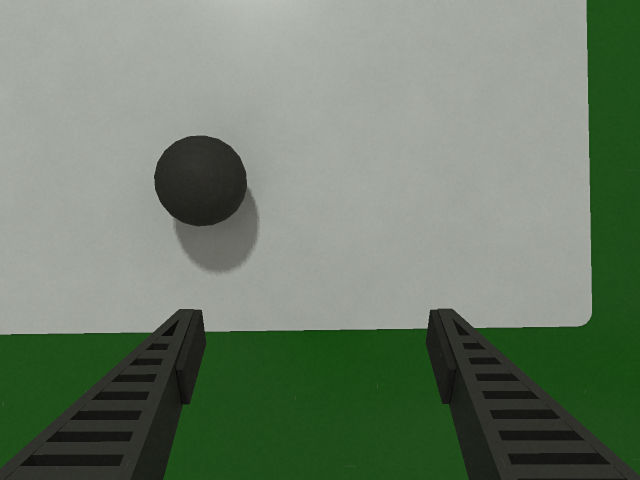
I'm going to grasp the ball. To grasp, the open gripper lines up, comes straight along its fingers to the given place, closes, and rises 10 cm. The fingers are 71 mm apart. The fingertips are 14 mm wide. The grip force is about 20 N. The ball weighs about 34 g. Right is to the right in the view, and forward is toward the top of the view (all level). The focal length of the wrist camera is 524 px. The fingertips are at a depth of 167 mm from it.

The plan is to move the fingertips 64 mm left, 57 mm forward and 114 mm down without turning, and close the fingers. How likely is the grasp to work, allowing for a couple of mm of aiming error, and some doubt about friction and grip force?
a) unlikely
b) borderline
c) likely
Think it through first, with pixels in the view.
Open fingertips: (129, 187) and (262, 187)
Their height above the table: 21 mm
Way in: clear.
The fingers overlap it by 25 mm from their tips.
Width at the pads: 47 mm
Once gripped, the pads press on it head-on.
Weight: about 34 g
Center of mass: (201, 181)
The pads can hold that.
Answer: c

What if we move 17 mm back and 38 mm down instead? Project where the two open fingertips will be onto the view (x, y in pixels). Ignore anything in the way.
(225, 355) and (406, 354)

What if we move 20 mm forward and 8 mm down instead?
(209, 263) and (422, 263)

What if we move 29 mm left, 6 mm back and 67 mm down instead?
(171, 317) and (330, 316)

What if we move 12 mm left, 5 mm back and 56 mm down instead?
(204, 317) and (371, 317)
